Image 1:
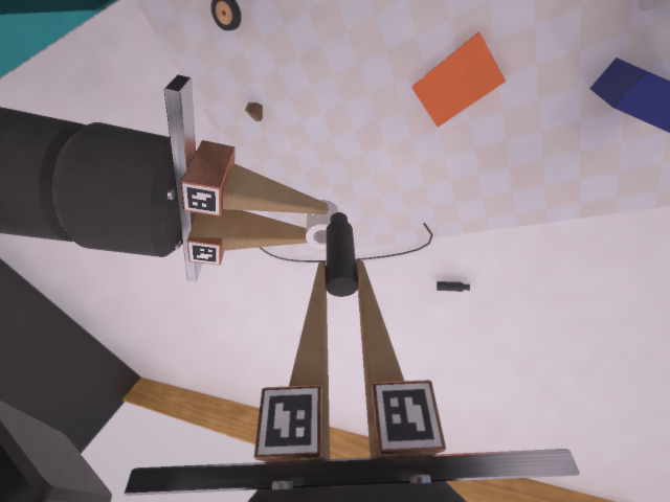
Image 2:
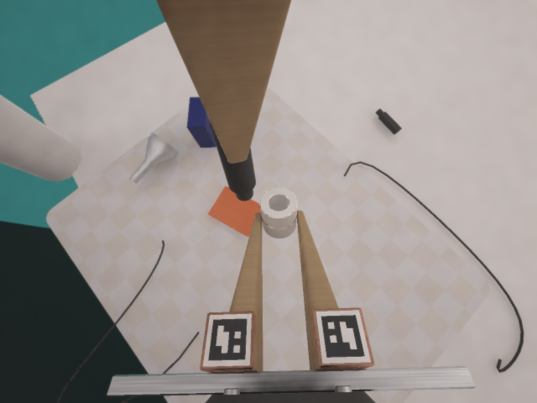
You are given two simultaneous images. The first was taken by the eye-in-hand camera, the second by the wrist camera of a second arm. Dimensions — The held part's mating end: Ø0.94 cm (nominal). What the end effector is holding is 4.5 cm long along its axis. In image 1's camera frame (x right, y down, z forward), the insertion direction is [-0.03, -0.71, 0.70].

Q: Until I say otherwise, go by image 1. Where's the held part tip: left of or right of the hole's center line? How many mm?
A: 8.9 mm right
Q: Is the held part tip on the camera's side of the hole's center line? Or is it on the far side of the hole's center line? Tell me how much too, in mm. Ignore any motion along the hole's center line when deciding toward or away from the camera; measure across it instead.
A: 15.8 mm to the camera's side
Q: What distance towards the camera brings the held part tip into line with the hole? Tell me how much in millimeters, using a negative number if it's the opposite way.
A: -15.8
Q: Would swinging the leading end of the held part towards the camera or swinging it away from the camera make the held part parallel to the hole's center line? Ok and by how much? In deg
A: 0 degrees
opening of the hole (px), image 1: [322, 237]
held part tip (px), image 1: [338, 218]
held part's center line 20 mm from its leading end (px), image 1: [340, 245]
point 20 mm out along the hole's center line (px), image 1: [322, 263]
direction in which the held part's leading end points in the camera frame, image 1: [-0.03, -0.71, 0.70]
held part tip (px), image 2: [244, 194]
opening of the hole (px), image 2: [278, 201]
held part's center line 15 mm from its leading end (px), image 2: [240, 175]
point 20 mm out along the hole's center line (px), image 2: [277, 176]
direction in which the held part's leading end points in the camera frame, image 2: [0.05, 0.60, 0.80]
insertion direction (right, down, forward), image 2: [0.05, 0.60, 0.80]
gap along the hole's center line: 2.2 mm
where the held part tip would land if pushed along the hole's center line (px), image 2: [245, 196]
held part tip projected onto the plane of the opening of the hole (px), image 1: [338, 216]
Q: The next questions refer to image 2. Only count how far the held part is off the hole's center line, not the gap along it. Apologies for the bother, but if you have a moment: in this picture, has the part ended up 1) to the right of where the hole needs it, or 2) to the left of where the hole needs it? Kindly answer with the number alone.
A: 2
